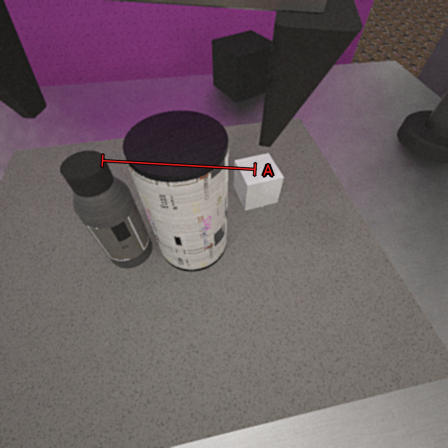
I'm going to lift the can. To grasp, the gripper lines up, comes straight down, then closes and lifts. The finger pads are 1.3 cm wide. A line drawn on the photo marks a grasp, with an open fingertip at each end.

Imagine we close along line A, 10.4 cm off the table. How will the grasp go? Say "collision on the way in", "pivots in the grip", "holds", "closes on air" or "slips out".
collision on the way in
